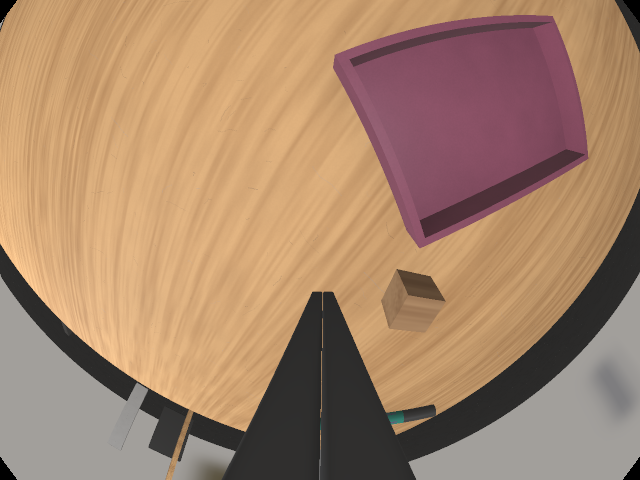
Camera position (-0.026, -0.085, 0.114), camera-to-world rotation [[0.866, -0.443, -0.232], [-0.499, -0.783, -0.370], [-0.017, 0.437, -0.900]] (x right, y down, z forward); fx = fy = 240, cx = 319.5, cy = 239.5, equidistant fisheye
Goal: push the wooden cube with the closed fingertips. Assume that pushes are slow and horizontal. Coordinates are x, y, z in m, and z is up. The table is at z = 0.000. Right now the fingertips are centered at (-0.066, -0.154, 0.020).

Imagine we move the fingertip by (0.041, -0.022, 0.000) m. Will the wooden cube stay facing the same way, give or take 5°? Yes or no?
No

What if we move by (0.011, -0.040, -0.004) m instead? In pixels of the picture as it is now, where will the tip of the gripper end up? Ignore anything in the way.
(372, 332)

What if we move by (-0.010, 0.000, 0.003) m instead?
(304, 311)
